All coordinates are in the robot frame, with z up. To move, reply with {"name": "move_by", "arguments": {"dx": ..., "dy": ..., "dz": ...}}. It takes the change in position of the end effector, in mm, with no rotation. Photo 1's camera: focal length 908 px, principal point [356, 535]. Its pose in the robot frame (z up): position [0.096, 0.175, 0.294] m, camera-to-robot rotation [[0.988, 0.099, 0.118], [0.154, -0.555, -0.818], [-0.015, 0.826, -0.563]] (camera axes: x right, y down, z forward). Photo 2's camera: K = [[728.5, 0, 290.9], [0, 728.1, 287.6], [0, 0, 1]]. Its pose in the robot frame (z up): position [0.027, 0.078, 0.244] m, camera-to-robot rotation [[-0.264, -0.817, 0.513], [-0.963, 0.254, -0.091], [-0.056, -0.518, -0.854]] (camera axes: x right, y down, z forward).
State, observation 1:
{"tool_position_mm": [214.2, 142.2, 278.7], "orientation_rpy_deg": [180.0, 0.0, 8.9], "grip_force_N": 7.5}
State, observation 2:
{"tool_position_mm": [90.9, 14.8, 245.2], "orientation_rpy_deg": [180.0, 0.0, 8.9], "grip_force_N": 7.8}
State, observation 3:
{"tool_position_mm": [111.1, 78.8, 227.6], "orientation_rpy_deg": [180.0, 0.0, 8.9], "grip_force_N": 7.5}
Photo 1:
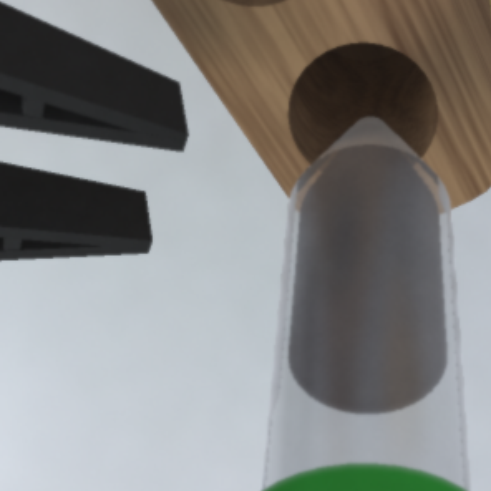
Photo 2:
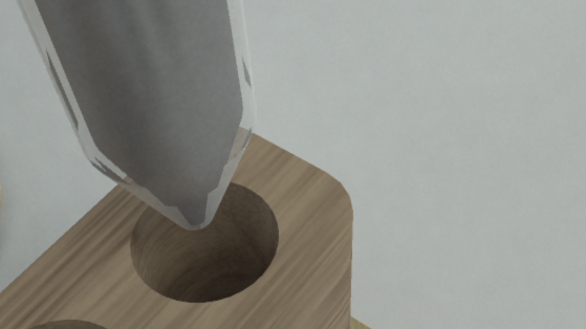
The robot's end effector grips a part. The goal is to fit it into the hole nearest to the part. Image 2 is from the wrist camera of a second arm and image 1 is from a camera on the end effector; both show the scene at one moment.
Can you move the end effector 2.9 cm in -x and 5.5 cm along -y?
{"name": "move_by", "arguments": {"dx": -29.0, "dy": -55.0, "dz": 0.0}}
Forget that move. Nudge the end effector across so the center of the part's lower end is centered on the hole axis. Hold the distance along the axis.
{"name": "move_by", "arguments": {"dx": -1.3, "dy": -0.6, "dz": 0.0}}
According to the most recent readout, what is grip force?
7.5 N
